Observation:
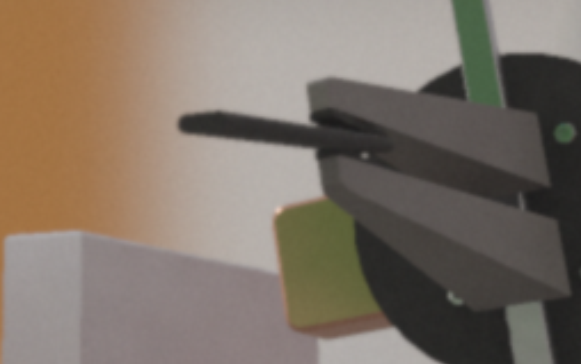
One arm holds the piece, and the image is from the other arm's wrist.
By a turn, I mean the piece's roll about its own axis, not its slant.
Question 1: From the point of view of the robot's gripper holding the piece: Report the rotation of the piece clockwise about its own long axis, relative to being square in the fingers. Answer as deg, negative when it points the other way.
-7.4
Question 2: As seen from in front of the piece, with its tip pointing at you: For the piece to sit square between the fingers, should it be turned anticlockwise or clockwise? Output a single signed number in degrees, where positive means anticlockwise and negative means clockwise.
7.4
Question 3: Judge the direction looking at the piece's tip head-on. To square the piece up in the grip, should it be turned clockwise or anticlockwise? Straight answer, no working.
anticlockwise
